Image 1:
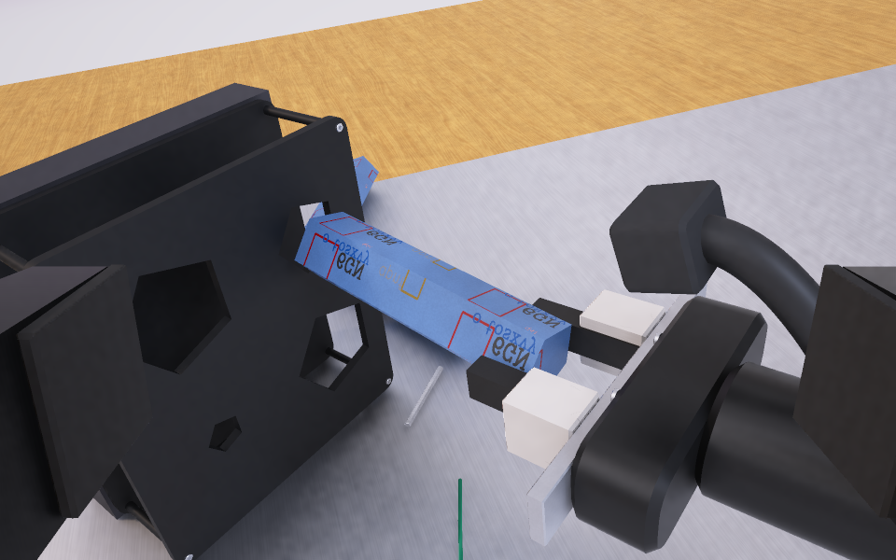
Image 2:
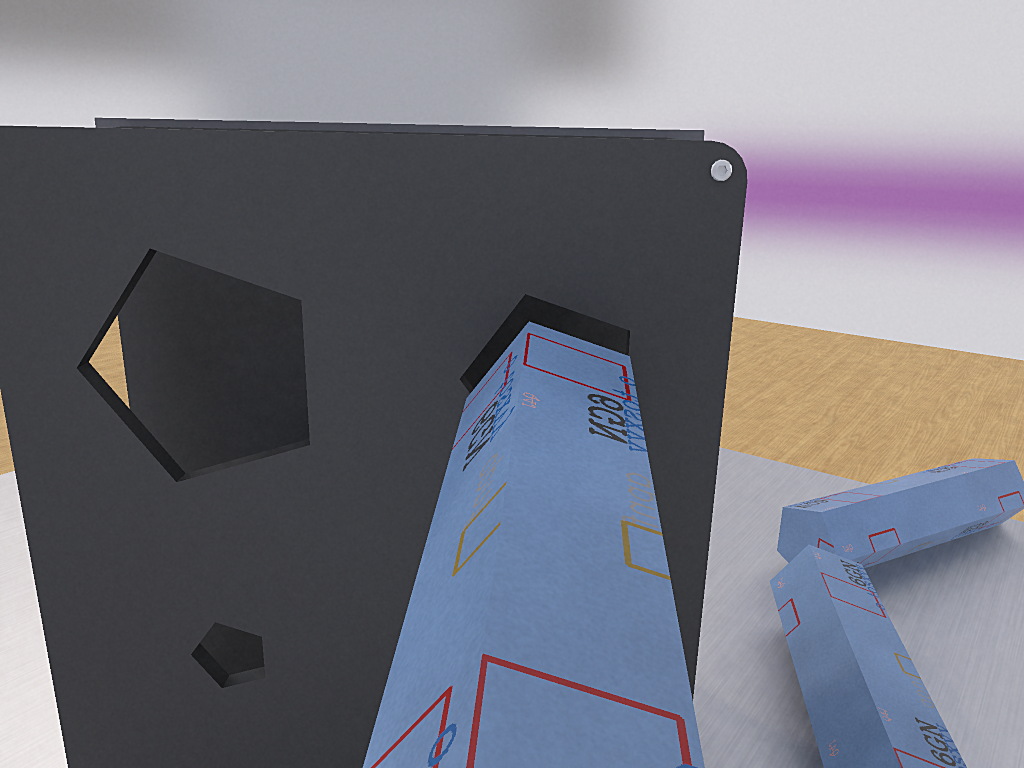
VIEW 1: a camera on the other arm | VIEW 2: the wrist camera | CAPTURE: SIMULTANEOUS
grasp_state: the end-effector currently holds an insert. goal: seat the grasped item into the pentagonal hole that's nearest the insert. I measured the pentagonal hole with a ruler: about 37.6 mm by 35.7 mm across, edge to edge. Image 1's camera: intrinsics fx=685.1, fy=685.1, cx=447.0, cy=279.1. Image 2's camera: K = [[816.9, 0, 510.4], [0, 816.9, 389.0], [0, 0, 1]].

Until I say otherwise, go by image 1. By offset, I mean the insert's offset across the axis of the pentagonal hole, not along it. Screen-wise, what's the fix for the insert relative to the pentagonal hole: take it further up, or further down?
Take it further up on the screen.

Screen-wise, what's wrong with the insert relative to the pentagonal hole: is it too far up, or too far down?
It's too far down on the screen.

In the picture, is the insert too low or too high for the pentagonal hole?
It's too low in the picture.

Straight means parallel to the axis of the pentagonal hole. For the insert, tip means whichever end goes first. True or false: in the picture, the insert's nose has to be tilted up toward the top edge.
False

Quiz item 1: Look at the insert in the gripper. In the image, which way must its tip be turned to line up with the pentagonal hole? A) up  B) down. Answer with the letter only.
B

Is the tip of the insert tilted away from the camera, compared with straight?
No

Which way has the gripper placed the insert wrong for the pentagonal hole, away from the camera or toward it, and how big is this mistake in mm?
Away from the camera, 1 mm.
